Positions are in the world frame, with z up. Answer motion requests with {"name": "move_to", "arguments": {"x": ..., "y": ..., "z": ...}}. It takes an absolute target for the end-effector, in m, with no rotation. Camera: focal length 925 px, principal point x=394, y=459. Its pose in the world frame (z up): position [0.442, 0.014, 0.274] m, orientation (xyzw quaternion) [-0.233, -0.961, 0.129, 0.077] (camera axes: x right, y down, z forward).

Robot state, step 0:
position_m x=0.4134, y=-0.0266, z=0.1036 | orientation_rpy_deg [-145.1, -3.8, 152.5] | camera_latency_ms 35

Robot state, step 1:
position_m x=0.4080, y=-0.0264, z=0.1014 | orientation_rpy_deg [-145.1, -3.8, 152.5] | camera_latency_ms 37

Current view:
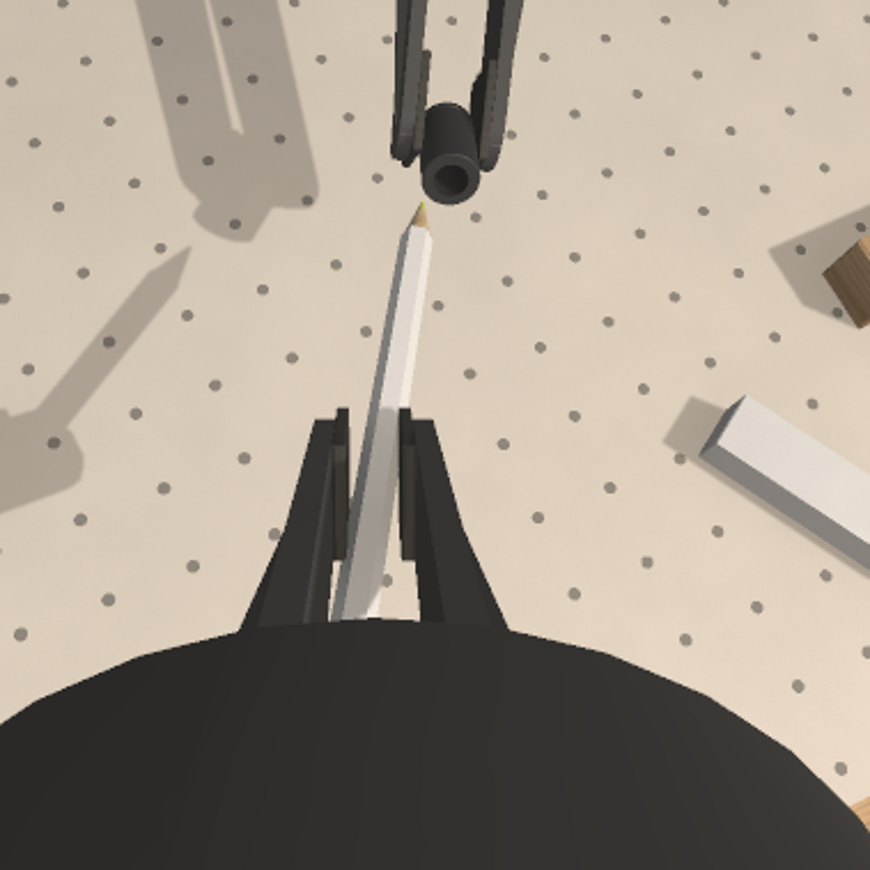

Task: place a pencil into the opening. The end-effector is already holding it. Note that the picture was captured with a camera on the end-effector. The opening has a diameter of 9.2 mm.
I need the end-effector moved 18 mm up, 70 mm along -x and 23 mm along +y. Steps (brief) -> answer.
Now at x=0.4080, y=-0.0264, z=0.1014
Move by x=-0.0700, y=0.0230, z=0.0180
x: 0.4080 - 0.0700 = 0.3380
y: -0.0264 + 0.0230 = -0.0034
z: 0.1014 + 0.0180 = 0.1194
So: {"name": "move_to", "arguments": {"x": 0.3380, "y": -0.0034, "z": 0.1194}}
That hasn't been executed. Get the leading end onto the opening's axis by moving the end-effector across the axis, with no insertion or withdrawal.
{"name": "move_to", "arguments": {"x": 0.4012, "y": -0.0232, "z": 0.1025}}
